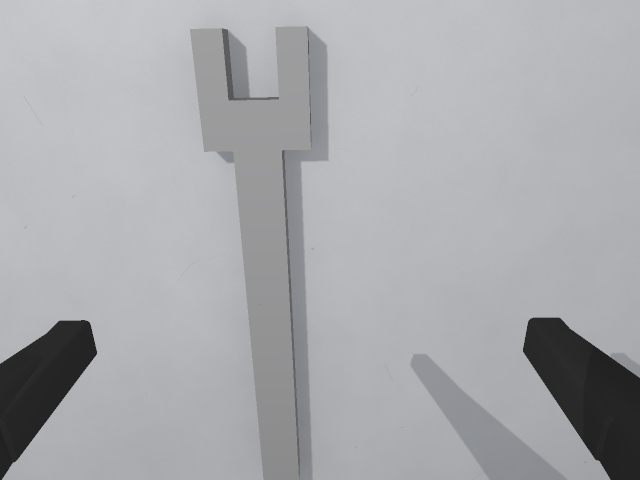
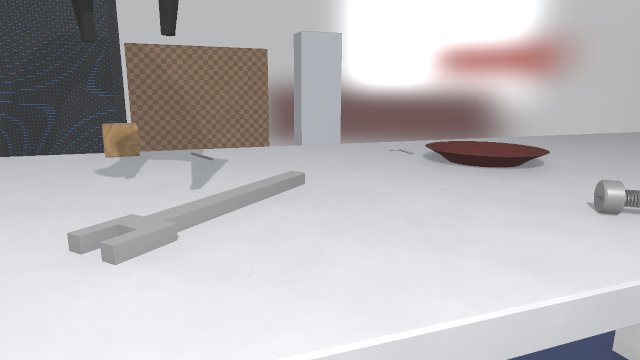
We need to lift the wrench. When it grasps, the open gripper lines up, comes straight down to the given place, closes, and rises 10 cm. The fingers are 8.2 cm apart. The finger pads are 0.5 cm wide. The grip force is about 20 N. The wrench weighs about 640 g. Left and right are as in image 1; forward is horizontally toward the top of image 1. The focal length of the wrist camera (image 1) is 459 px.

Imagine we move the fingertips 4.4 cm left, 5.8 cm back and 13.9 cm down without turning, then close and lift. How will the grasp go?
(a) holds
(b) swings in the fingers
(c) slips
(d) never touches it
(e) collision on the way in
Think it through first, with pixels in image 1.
Open fingertips: (153, 277) and (310, 276)
Their height above the table: 0.4 cm
Way in: clear.
The fingers overlap it by 0.9 cm from their tips.
Width at the pads: 2.1 cm
Once gripped, the pads press on it head-on.
Weight: about 640 g
Center of mass: (268, 280), 0.1 cm horizontally from the middle of where it's gripped
The pads can hold that.
Answer: a
